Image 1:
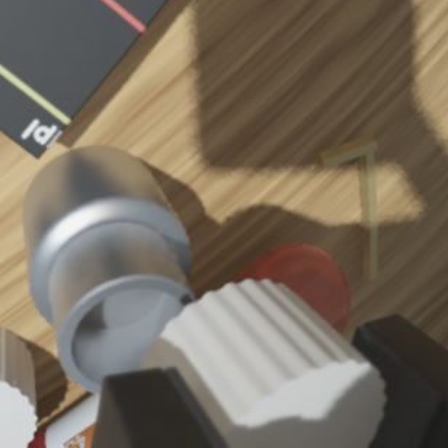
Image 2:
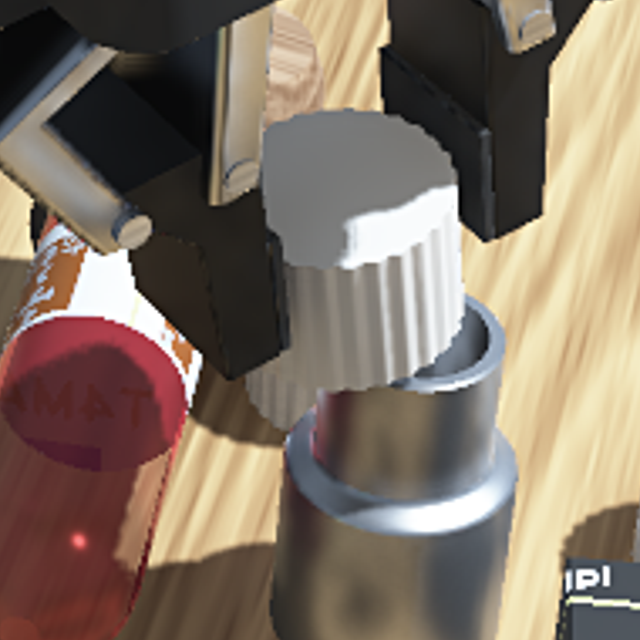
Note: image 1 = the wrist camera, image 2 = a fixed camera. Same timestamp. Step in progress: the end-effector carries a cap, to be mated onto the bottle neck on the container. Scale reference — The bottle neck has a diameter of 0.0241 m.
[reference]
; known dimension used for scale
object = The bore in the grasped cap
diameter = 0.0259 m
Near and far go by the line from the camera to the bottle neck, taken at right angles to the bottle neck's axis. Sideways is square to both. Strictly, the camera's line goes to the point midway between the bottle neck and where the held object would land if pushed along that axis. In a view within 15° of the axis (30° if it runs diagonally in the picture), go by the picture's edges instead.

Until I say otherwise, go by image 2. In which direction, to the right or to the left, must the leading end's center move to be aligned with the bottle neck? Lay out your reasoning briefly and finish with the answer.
Leading end at (346, 309), bottle neck at (415, 332)
Gap along the axis ≈ 9.1 mm
Pushed straight on, it lands at (340, 365)
Its miss has a component of 70.6 px to the left
Scale that way ≈ 7.68 px/mm
Offset = 70.6 / 7.68 = 9.2 mm
So: right
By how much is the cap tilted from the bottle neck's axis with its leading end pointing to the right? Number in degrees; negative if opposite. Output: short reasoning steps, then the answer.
Leading end at (346, 309)
20 mm back along its center line: (336, 193)
If it were straight, that would be at (359, 181)
The difference has a component of 20.6 px to the left
At about 8.0 px/mm, that's 20.6 / 8.0 = 2.6 mm
Its back end leans asin(2.6 / 20) = 7° that way, so its leading end points to the right
So: +7
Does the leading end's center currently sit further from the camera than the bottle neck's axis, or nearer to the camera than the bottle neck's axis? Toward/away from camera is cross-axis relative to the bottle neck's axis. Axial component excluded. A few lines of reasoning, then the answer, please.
Image 2: leading end at (346, 309), bottle neck at (415, 332)
Image 1: leading end at (224, 367), bottle neck at (132, 341)
Let g be the gap along the axis, d the offset away from image 2's camera, and s the offset to the right in image 2
s ≈ -9.2 mm
In image 2 it looks 1.9 mm out along the axis: 0.8 g + 0.6 d + 0.01 s = 1.9
In image 1 it looks 12.2 mm across the axis (right is positive): -0.87 d - 0.49 s = 12.2
Solving: g = 9.1 mm, d = -8.8 mm
So: nearer
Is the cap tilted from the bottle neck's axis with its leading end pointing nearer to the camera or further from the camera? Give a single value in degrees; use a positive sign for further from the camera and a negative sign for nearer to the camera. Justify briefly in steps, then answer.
Leading end at (346, 309)
20 mm back along its center line: (336, 193)
If it were straight, that would be at (359, 181)
The difference has a component of 11.9 px nearer to the camera
At about 4.57 px/mm, that's 11.9 / 4.57 = 2.6 mm
Its back end leans asin(2.6 / 20) = 7° that way, so its leading end points further from the camera
So: +7
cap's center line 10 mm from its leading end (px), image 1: (254, 407)
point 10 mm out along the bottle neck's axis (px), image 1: (143, 380)
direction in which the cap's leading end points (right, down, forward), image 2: [0.08, 0.75, 0.66]
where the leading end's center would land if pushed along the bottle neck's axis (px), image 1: (208, 333)
